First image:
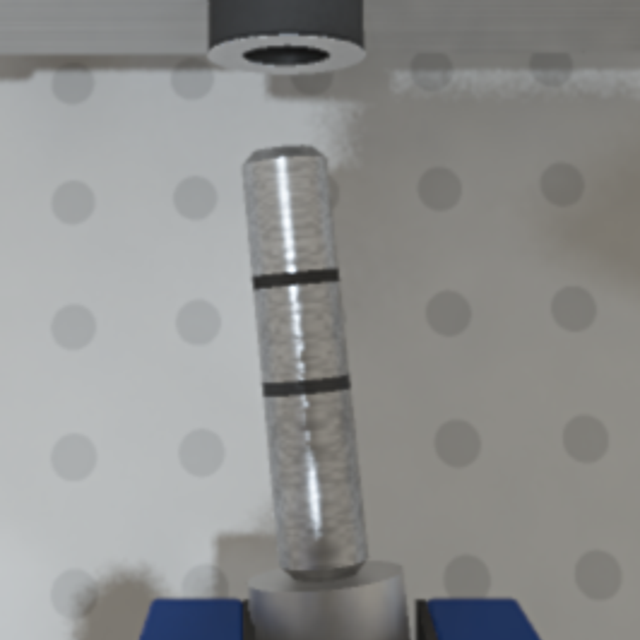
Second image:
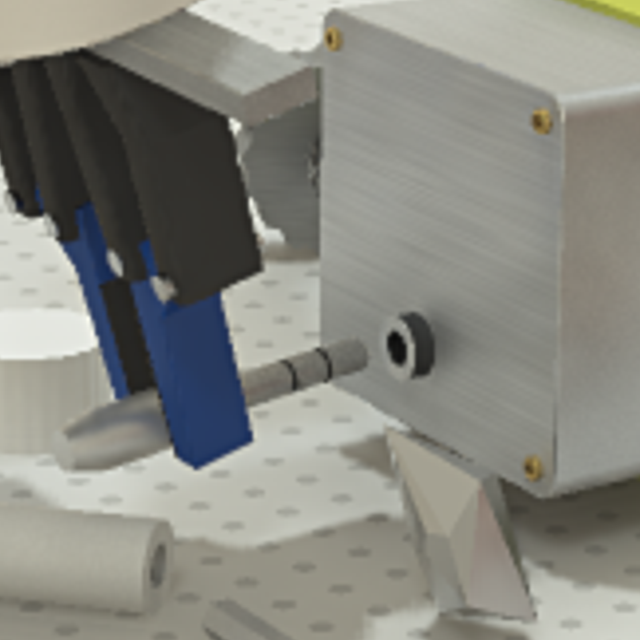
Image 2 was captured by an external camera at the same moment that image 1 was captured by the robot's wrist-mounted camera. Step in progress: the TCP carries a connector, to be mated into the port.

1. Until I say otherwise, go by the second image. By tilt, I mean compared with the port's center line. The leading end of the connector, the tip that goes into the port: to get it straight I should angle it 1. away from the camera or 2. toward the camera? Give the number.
2
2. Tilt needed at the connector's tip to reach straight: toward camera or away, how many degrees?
Toward, 3.4°
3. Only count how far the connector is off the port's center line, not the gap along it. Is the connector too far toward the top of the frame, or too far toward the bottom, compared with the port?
Too far toward the top
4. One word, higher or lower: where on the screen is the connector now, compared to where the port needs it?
higher
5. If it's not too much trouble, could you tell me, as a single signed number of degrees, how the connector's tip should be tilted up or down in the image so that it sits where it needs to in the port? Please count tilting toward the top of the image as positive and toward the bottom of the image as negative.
-5.9°
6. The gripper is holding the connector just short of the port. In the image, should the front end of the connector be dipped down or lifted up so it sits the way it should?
down
